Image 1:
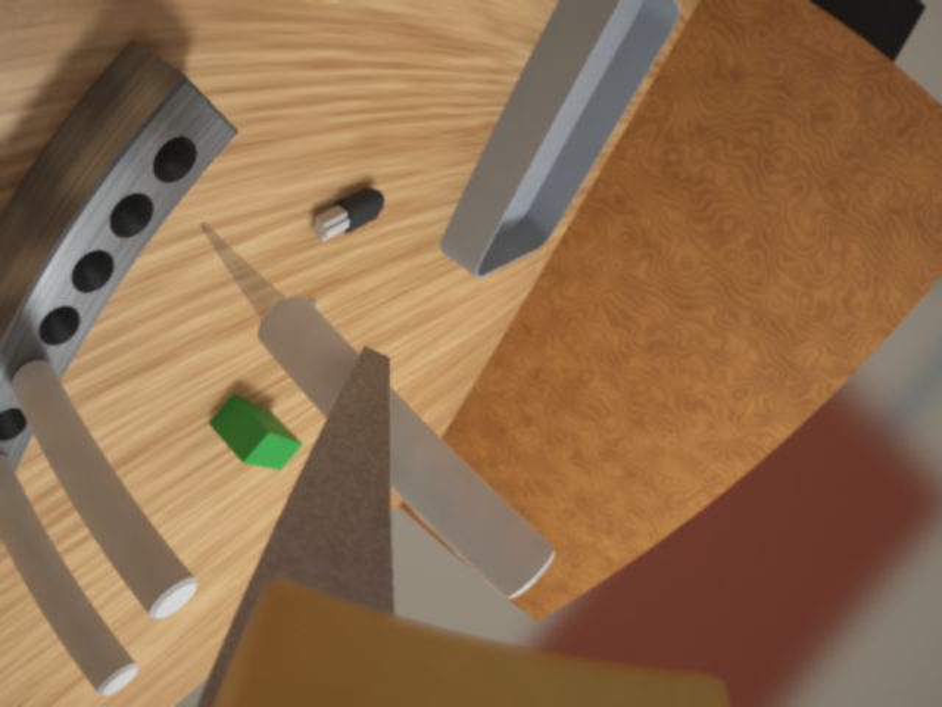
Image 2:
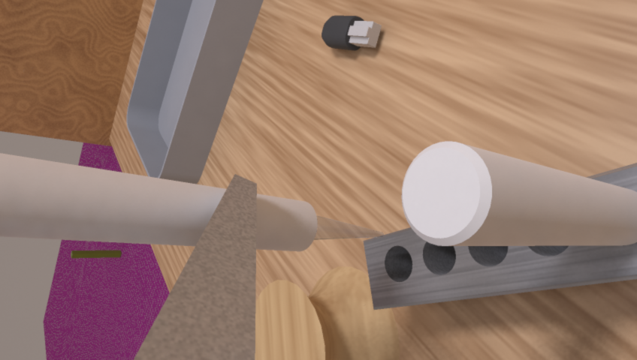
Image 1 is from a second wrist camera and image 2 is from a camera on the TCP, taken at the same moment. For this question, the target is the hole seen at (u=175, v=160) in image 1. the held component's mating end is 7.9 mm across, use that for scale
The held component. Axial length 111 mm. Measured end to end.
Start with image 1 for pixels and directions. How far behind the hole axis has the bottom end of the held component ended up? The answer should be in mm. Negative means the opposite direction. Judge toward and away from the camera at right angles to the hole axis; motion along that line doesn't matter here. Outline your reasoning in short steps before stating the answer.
Image 1: tip at [202, 224], hole at [175, 160]
Image 2: tip at [382, 234], hole at [398, 263]
Let g be the gap along the axis, d the offset away from image 1's camera, and s the offset downward in image 1
s ≈ 6.7 mm
In image 1 it looks 16.5 mm out along the axis: 0.63 g + 0.78 d - 0.03 s = 16.5
In image 2 it looks -9.9 mm across the axis (down is positive): -1.0 d - 0.03 s = -9.9
Solving: g = 14.5 mm, d = 9.7 mm
=> 9.7
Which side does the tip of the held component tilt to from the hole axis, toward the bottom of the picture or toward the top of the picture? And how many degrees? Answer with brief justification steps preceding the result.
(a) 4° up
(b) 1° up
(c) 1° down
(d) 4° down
Tip at [202, 224]
50 mm back along its center line: [321, 362]
If it were straight, that would be at [329, 347]
The difference has a component of 17.6 px toward the bottom of the picture
At about 4.79 px/mm, that's 17.6 / 4.79 = 3.7 mm
Its rear end leans asin(3.7 / 50) = 4° that way, so its tip points toward the top of the picture
=> a
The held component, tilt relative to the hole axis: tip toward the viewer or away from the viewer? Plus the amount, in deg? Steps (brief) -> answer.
If it were straight, the held component would be seen about 46° from end-on
It's seen about 48° from end-on
Its rear end leans 48 - 46 = 2° away from the viewer, so its tip points toward the viewer
=> 2° toward
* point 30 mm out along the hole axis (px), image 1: [235, 216]
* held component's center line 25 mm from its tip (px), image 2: [329, 229]
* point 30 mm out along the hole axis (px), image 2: [337, 266]
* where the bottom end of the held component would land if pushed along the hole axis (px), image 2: [409, 235]
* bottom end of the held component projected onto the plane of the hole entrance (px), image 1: [176, 197]
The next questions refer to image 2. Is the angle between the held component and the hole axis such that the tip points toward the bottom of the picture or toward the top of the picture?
down
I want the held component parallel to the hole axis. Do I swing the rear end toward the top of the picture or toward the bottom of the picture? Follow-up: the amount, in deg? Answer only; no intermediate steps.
3° down
